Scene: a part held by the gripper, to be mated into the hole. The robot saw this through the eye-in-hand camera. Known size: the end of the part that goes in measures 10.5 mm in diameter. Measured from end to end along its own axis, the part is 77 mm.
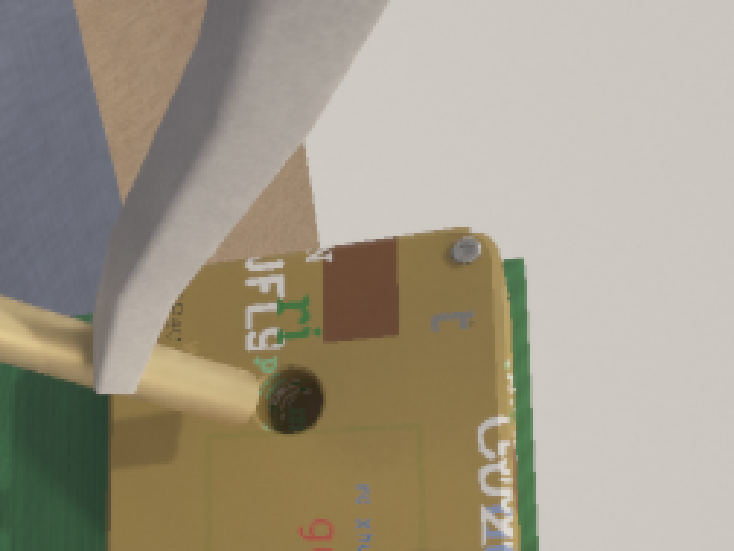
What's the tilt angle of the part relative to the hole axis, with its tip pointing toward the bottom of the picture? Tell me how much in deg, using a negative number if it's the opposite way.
8
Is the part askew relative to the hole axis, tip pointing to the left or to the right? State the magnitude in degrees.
32° right
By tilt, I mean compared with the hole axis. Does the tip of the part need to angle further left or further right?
Further left
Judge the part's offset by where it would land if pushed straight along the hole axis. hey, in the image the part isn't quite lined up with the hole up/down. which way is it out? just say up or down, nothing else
down
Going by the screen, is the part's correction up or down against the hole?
The correction is up on the screen.
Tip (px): [240, 398]
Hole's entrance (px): [287, 401]
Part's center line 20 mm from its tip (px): [153, 373]
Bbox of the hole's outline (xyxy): [254, 368, 322, 433]
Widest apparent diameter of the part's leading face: 56 px
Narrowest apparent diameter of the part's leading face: 36 px
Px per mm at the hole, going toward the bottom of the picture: 5.0
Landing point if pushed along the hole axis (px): [259, 411]
